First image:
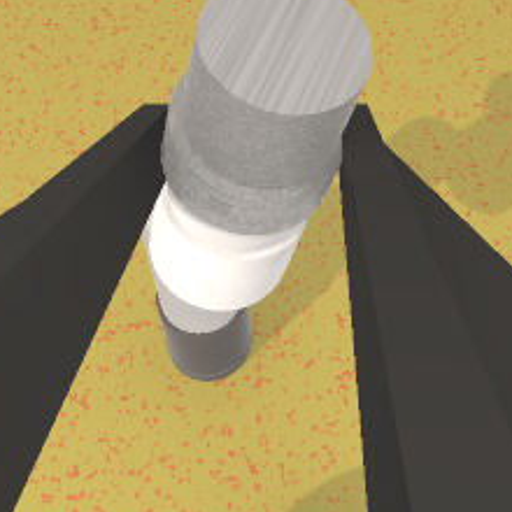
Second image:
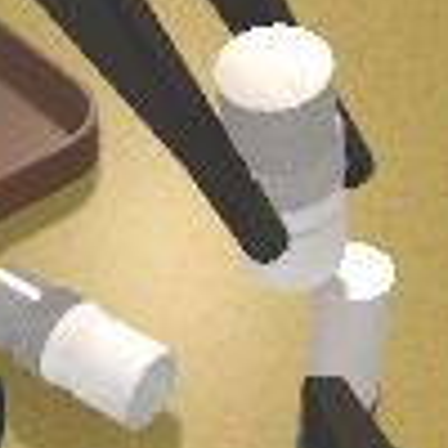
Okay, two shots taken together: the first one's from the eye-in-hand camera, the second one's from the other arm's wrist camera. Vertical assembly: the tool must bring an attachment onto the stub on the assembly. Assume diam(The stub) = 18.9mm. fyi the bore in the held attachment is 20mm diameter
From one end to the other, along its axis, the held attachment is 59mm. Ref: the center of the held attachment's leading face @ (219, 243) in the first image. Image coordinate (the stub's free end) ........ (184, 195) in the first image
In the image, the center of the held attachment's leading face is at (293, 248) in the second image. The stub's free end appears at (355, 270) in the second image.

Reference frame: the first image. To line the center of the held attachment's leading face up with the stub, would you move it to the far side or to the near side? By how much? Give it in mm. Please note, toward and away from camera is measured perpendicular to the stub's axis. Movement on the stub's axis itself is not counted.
14.0 mm to the far side

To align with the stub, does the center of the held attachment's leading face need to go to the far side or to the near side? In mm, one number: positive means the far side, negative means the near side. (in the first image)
14.0

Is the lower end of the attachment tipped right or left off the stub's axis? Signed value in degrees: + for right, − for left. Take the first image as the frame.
-12

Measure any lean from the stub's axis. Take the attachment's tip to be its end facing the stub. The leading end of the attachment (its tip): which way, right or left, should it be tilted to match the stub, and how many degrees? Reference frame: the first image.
Right, 12°

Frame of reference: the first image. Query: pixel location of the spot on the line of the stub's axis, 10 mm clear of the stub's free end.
(179, 168)

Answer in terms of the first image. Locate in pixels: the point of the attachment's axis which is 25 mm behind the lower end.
(242, 172)

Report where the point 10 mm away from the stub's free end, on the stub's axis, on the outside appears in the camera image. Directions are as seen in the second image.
(358, 240)

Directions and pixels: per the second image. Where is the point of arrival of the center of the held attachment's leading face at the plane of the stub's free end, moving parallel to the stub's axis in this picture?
(292, 265)

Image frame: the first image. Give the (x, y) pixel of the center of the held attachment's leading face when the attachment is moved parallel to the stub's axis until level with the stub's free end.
(221, 257)
